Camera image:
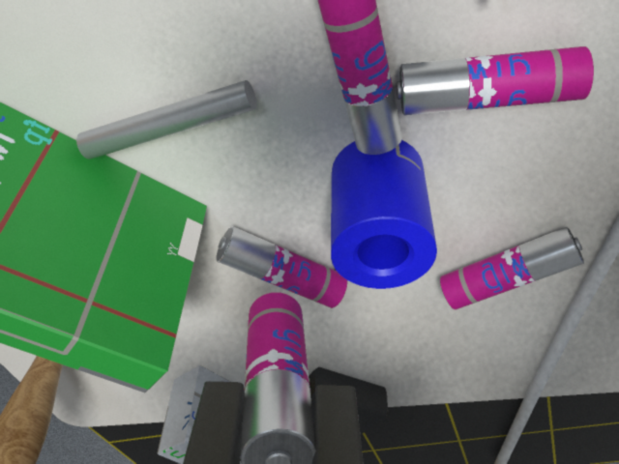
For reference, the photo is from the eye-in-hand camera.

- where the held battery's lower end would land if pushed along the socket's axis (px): (281, 254)
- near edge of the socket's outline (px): (385, 238)
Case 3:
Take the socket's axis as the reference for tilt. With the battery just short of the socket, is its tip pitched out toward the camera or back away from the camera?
Back away from the camera
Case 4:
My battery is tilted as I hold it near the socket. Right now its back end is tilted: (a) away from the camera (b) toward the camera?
b
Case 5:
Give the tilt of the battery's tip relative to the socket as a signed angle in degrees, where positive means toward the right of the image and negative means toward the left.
-6.0°
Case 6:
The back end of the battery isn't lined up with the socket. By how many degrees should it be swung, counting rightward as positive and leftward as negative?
-6.0°
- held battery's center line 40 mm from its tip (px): (277, 421)
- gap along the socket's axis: 21.8 mm
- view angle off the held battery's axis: 32.7°
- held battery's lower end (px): (275, 314)
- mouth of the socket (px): (383, 256)
